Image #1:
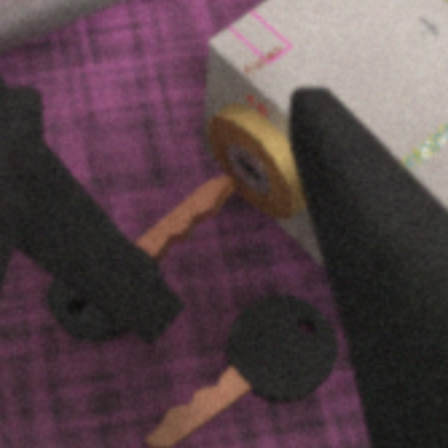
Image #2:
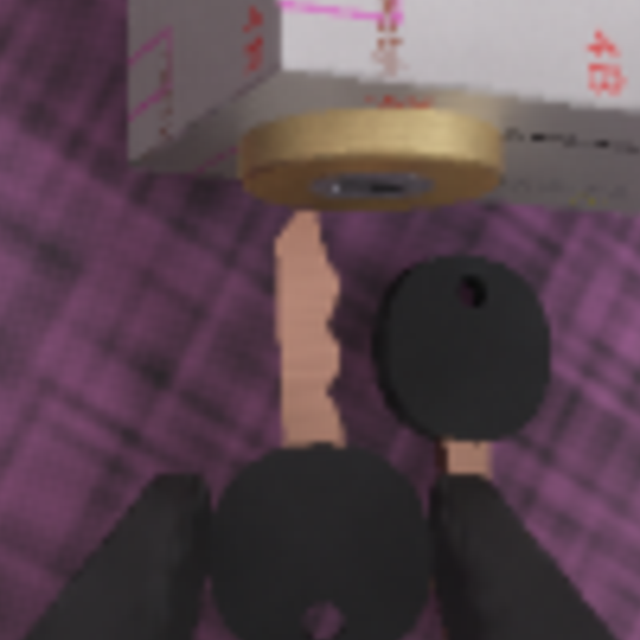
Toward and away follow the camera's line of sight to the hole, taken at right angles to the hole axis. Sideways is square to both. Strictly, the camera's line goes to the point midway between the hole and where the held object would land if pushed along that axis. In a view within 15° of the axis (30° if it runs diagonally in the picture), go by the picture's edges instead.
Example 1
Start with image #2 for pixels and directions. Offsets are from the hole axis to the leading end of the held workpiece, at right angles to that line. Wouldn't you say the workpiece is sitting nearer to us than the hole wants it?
No
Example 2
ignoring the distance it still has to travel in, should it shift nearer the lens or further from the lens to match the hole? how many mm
nearer the lens, 6.0 mm
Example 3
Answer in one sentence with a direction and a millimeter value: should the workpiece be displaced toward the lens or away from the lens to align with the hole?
It should be displaced 6.0 mm toward the lens.
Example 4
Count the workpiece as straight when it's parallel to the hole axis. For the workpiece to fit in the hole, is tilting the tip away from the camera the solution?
Yes
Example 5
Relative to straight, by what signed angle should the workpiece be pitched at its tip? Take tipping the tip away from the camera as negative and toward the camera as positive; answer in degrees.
-3.5°
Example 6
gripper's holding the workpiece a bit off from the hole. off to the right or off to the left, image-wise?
to the left
